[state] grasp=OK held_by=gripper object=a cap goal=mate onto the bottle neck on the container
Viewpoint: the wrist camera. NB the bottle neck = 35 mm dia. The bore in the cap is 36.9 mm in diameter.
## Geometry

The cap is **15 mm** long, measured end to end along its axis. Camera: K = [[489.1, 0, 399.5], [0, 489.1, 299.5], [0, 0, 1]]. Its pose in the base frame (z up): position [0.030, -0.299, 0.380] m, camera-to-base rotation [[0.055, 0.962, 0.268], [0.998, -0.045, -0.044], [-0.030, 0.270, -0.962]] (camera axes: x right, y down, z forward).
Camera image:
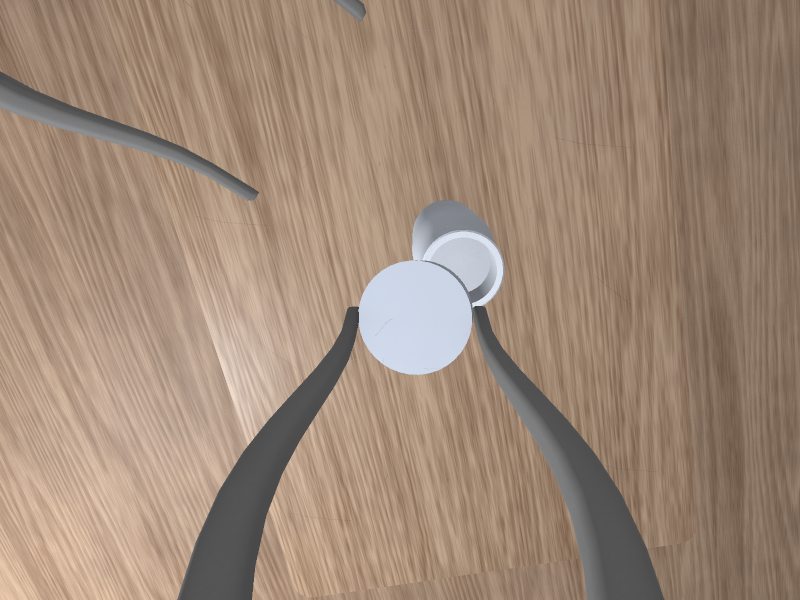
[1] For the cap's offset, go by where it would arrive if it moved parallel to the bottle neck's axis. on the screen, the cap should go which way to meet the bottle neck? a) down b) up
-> b
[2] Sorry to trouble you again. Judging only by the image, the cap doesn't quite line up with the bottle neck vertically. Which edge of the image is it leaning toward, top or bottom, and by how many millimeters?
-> Bottom, 12.7 mm
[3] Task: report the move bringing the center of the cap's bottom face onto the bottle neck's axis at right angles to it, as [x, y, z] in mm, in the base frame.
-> [-11.7, 18.6, 0.0]
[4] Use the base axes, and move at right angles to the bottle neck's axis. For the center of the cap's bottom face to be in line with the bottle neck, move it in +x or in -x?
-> -x
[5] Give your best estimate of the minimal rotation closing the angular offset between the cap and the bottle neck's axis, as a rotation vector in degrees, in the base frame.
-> [-8, 11, 0]
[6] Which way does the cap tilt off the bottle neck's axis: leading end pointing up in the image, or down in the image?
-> down
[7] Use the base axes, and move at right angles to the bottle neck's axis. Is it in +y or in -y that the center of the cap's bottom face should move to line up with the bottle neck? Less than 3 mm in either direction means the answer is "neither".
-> +y
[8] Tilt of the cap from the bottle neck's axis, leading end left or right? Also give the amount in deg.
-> 8° right
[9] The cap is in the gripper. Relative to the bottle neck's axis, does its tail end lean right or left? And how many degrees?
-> 8° left
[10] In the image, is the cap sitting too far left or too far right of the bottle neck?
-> Left
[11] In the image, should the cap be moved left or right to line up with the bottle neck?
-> Right
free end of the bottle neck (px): (462, 271)
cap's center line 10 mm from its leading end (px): (416, 316)
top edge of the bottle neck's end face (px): (464, 231)
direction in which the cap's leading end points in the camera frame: [0.17, -0.09, 0.98]
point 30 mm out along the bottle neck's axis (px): (470, 289)
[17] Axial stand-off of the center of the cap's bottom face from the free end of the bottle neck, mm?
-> Unclear from nearly end-on: probably 3 to 24 mm. A look from the side would settle it.
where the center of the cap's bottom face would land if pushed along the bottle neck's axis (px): (419, 300)
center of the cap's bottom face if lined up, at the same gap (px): (466, 281)
